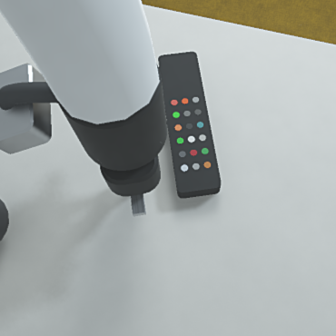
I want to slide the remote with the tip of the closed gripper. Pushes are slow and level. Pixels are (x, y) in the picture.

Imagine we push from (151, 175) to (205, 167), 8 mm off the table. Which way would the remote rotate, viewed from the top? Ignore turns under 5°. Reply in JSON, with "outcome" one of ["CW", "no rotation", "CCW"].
{"outcome": "CCW"}

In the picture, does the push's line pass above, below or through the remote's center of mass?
Below it

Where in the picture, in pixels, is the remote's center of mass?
(187, 121)
